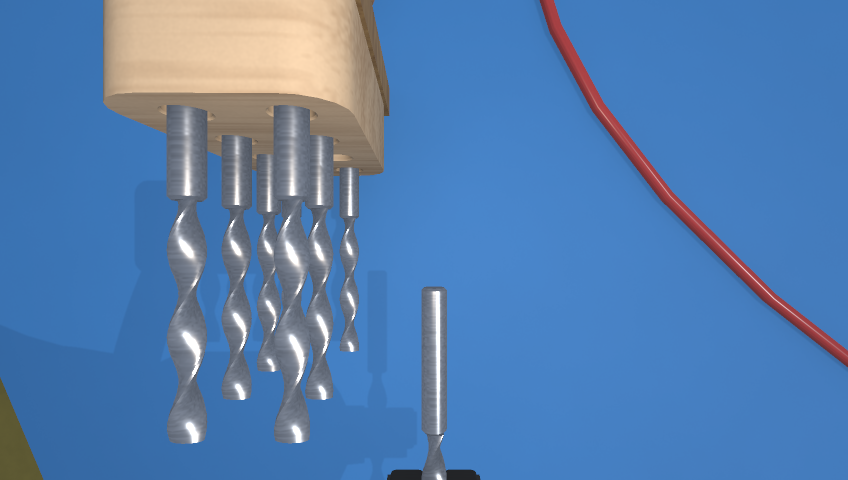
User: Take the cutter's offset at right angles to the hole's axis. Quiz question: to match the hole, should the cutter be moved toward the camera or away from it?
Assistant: Away from it
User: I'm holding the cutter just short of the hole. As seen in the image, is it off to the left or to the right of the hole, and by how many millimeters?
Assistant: To the right, 27.4 mm
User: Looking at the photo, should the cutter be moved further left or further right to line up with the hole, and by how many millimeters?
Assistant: Further left, 27.4 mm
